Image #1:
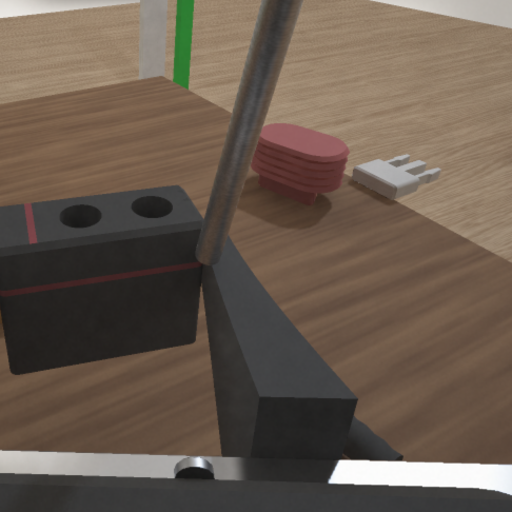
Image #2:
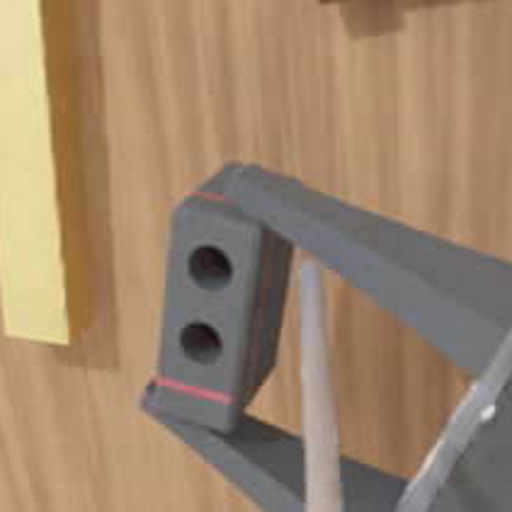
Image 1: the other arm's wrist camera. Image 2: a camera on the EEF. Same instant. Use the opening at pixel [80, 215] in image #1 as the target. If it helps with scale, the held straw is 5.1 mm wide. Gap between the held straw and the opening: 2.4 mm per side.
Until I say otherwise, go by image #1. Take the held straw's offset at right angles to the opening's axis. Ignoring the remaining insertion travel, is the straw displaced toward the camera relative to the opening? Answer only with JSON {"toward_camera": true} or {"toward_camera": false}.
{"toward_camera": true}
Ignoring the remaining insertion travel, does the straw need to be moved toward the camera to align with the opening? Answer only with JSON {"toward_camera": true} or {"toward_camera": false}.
{"toward_camera": false}
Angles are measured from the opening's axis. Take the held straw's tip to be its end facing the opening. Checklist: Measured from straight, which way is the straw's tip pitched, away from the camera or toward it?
The tip is pitched 15° away from the camera.
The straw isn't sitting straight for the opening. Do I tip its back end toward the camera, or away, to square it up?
Away
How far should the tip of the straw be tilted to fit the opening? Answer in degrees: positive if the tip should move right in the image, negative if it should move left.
+4°
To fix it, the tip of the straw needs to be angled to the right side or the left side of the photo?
It needs to be angled to the right side.
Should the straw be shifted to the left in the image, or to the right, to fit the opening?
It should be shifted to the left.
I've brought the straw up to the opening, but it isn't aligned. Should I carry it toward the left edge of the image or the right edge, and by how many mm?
The left edge, 27.6 mm
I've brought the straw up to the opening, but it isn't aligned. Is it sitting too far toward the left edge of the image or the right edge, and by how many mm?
The right edge, 27.6 mm
